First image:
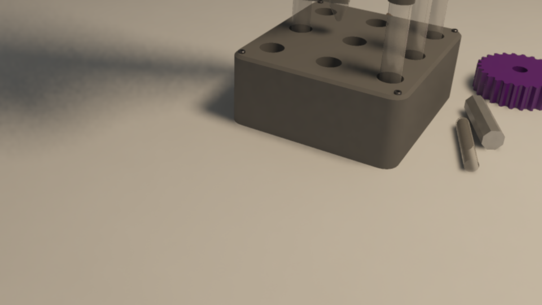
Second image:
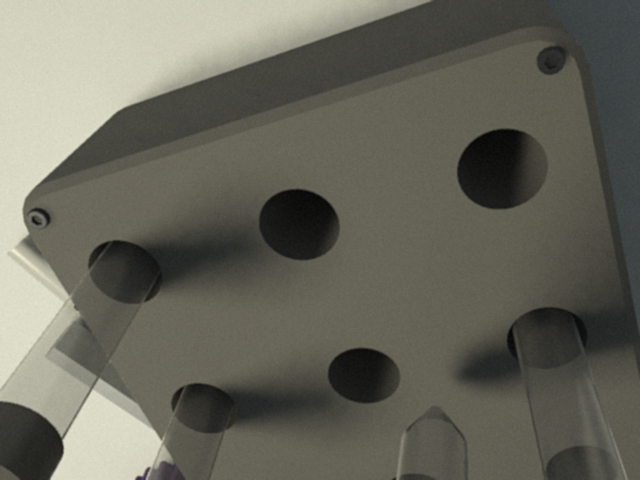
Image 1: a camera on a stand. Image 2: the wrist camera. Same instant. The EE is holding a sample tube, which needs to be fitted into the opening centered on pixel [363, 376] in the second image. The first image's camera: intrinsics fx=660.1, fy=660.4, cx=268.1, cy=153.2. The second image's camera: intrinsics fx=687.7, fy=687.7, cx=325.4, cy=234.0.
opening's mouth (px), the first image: (354, 41)
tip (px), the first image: (338, 20)
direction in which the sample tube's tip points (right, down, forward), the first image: [0.04, 0.75, 0.66]
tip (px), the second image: (435, 411)
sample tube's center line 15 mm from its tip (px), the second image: (433, 463)
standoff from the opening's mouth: 9.0 mm
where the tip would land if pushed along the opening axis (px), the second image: (434, 379)
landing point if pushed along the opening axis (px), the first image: (337, 34)

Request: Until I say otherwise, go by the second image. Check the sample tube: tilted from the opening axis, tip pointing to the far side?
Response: yes

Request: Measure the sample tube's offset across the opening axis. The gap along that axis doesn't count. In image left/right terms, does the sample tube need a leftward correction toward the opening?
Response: Yes

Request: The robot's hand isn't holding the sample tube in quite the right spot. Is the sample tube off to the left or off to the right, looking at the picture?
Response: It's off to the right.

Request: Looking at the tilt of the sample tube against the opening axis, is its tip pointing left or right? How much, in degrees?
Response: right, 4°
